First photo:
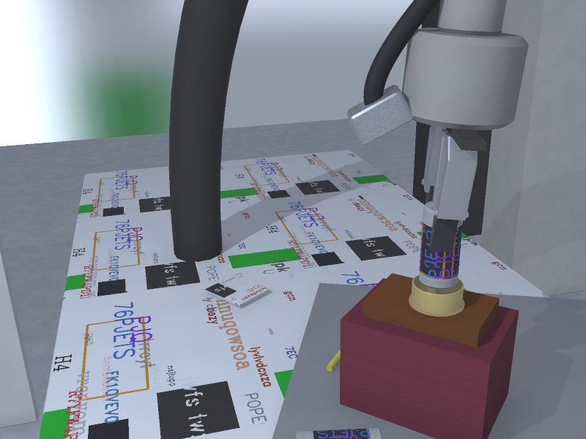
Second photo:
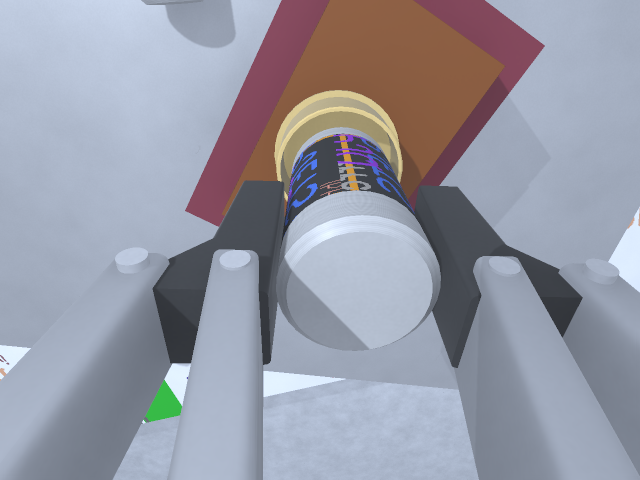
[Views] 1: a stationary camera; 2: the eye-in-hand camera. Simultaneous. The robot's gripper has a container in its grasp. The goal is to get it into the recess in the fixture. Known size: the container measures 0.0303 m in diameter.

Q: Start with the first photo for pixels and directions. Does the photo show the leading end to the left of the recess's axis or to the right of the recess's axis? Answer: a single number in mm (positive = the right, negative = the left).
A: 0.1
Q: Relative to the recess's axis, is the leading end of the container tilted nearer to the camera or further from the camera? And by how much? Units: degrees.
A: 0°
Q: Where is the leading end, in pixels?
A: (438, 281)
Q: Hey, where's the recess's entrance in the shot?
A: (437, 282)
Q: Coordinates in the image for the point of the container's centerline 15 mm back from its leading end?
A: (439, 264)
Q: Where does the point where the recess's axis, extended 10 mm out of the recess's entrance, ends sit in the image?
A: (438, 271)
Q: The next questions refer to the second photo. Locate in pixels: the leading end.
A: (339, 173)
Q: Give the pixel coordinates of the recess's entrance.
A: (339, 171)
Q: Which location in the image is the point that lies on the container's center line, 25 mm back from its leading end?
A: (344, 205)
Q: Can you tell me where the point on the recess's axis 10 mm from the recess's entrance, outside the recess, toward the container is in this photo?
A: (341, 183)
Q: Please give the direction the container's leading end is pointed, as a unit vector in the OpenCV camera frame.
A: [-0.01, -0.48, 0.88]
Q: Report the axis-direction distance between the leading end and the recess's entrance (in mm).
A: 1.3
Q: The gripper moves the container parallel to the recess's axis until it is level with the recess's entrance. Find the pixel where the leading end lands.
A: (339, 172)
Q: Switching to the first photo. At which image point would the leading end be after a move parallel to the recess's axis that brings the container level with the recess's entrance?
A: (437, 282)
